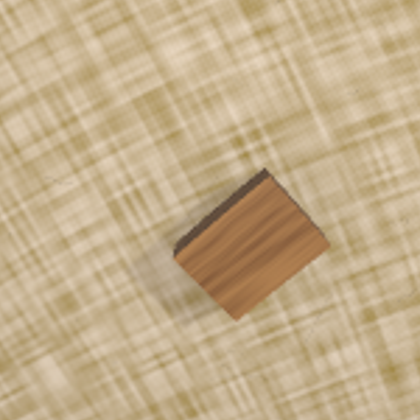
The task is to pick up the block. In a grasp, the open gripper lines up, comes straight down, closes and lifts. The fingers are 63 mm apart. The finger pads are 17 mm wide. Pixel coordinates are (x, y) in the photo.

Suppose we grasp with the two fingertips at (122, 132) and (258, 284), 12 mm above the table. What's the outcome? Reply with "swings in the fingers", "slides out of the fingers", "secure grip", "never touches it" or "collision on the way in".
collision on the way in
